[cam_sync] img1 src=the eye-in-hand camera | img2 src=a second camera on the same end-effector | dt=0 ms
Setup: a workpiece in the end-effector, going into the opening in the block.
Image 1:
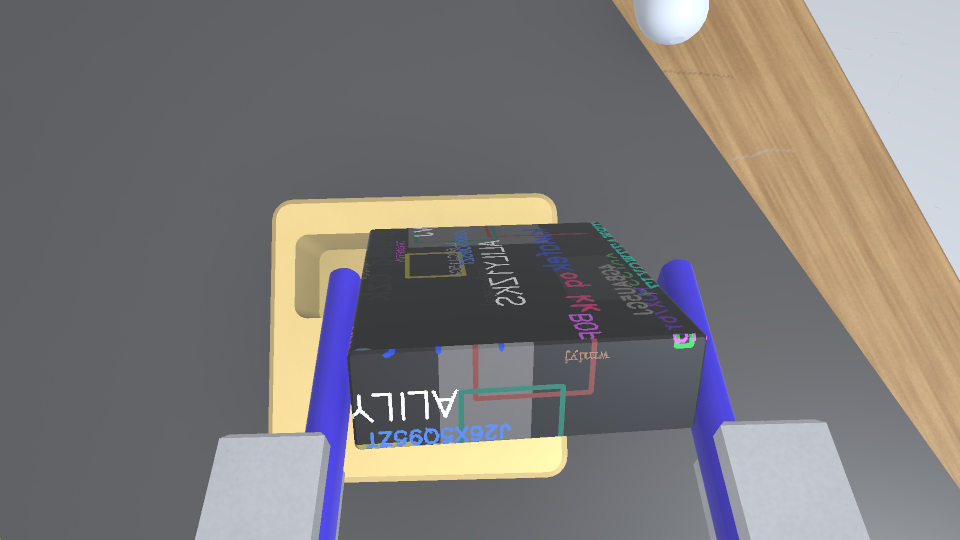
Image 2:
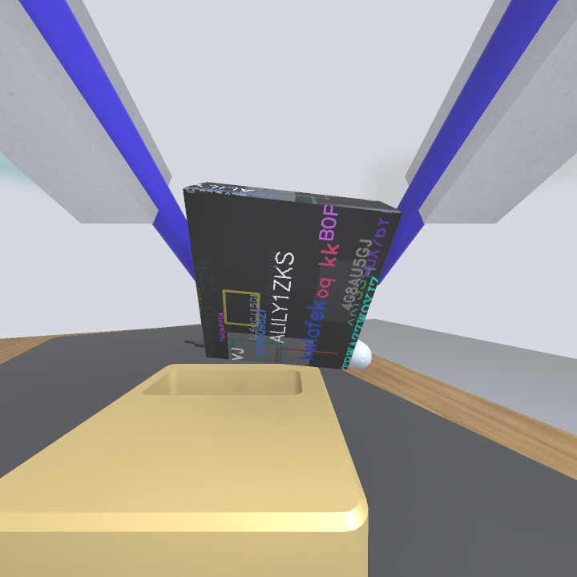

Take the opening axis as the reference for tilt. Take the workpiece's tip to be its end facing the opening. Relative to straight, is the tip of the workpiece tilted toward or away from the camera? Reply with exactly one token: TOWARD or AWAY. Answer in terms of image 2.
AWAY
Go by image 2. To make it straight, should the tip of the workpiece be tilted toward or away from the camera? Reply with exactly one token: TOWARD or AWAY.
TOWARD
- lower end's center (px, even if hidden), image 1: [486, 259]
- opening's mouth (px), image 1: [408, 273]
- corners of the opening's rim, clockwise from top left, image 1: [295, 234], [521, 228], [524, 312], [294, 318]
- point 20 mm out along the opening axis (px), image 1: [398, 262]
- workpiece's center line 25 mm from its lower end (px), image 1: [501, 302]
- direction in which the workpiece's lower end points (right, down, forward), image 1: [-0.11, -0.36, 0.93]
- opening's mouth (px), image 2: [229, 381]
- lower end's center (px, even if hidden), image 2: [278, 347]
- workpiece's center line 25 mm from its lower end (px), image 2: [283, 297]
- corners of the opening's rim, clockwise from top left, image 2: [138, 394], [171, 370], [299, 370], [302, 394]
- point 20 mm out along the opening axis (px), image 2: [228, 333]
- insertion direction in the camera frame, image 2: [0.00, 1.00, 0.02]
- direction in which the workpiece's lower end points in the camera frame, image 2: [-0.10, 0.86, 0.51]
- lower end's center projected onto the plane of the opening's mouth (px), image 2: [278, 380]
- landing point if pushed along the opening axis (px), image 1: [486, 267]
